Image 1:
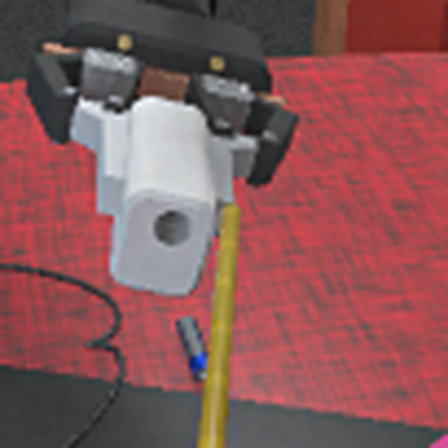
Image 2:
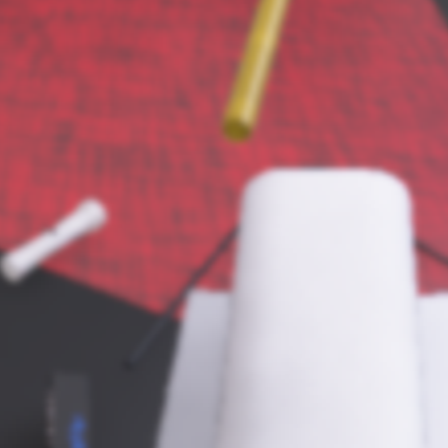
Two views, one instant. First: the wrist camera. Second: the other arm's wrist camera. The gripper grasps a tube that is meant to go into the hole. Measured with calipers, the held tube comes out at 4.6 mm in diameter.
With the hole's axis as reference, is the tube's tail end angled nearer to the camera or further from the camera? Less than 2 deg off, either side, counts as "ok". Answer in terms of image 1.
ok
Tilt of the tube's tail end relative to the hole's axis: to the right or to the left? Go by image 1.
left
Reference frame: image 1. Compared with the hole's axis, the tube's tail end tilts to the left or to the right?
left
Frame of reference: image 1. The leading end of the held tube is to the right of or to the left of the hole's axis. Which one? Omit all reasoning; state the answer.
right
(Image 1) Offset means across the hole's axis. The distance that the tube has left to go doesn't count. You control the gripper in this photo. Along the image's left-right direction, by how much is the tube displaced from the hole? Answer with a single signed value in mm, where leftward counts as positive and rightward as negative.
-15.1 mm
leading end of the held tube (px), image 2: (236, 130)
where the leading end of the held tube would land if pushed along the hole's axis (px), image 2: (233, 153)
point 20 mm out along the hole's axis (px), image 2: (321, 121)
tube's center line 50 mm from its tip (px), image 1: (223, 313)
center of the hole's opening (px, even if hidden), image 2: (319, 206)
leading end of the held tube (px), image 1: (231, 212)
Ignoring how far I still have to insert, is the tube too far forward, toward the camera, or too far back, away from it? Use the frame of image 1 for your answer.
It's too far forward.
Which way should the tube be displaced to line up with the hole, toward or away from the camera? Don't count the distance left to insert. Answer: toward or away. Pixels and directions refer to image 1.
away
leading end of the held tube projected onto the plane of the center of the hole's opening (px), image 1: (230, 203)
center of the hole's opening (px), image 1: (172, 228)
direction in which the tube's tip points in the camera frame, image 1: [0.10, -0.58, 0.81]
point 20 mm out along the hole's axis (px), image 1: (173, 265)
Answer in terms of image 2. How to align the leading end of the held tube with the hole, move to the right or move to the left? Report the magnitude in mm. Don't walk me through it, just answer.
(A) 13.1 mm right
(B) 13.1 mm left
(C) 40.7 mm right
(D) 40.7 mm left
A
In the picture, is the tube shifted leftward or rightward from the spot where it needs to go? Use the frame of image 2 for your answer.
It's shifted leftward.
